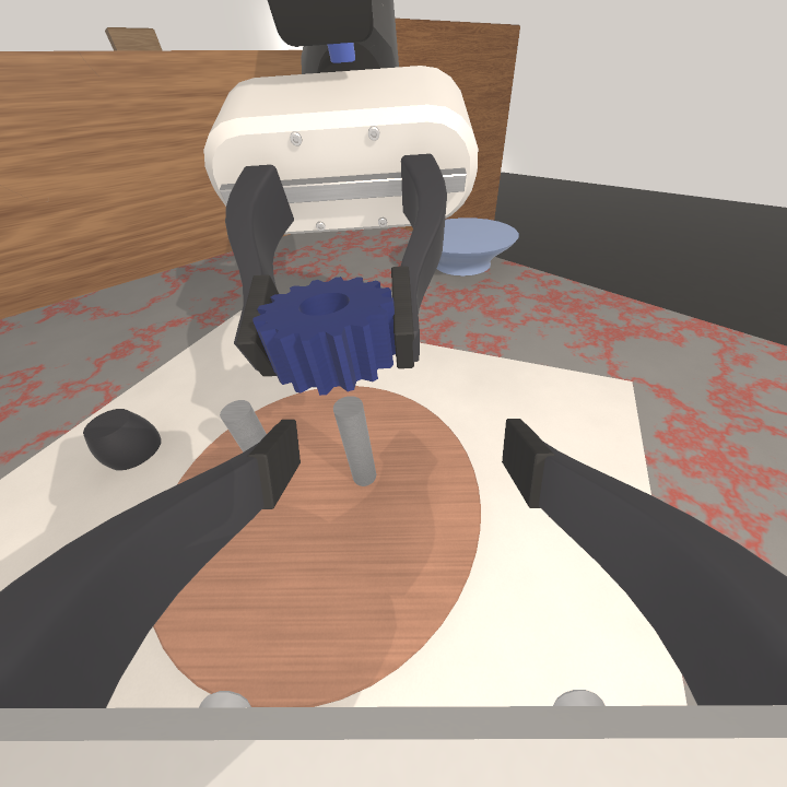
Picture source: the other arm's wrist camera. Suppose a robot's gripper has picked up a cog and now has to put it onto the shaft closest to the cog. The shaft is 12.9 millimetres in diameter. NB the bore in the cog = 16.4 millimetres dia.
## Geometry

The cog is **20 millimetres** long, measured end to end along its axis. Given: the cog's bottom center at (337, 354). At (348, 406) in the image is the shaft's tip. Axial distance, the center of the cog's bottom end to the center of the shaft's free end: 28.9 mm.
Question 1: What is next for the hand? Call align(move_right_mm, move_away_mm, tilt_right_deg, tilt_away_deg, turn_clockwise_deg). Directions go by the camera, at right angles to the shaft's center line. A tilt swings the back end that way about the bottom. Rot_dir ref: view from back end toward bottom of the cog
align(-0.7, 1.8, 1, -3, 0)
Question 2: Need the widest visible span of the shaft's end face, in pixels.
30 px
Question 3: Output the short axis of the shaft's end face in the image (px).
21 px
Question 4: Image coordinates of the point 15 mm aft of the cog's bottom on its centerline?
(327, 317)
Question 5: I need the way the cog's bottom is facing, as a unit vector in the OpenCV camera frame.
[0.08, 0.76, 0.65]
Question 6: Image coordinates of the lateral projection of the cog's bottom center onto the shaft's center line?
(335, 352)
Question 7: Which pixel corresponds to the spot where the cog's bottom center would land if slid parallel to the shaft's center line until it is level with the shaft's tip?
(350, 408)
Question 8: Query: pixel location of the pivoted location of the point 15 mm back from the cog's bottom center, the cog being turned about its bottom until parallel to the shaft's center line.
(328, 318)
